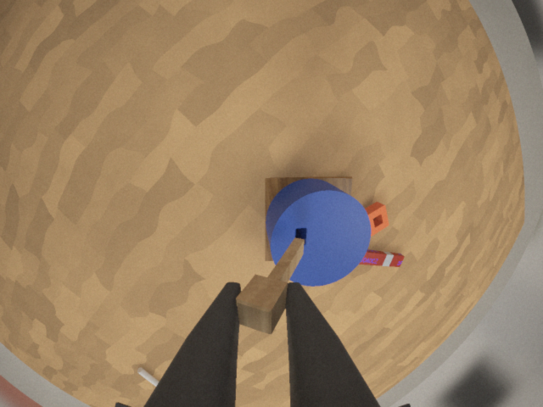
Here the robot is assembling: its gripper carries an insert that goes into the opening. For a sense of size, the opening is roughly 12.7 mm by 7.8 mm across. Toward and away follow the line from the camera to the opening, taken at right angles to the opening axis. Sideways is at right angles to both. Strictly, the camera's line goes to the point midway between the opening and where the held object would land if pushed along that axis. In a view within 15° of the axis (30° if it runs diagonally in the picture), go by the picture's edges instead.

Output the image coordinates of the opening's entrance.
(301, 236)
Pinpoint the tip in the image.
(298, 246)
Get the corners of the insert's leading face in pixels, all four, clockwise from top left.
(294, 237), (304, 239), (303, 254), (293, 253)
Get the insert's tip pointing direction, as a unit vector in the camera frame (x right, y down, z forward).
[0.40, -0.32, 0.86]
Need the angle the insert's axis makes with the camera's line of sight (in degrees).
33
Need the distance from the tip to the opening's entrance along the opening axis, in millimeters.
14
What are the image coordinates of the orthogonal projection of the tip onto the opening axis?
(305, 246)
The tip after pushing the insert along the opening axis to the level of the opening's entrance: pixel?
(294, 237)
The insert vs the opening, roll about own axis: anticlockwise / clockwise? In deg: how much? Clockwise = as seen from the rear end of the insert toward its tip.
0°
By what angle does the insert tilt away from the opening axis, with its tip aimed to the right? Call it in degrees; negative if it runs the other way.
+26
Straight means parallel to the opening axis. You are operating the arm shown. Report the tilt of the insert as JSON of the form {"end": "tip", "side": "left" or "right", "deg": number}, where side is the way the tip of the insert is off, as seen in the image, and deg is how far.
{"end": "tip", "side": "right", "deg": 26}
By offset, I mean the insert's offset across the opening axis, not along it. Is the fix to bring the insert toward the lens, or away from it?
Away from the lens, 2 mm.
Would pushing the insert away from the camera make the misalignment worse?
No
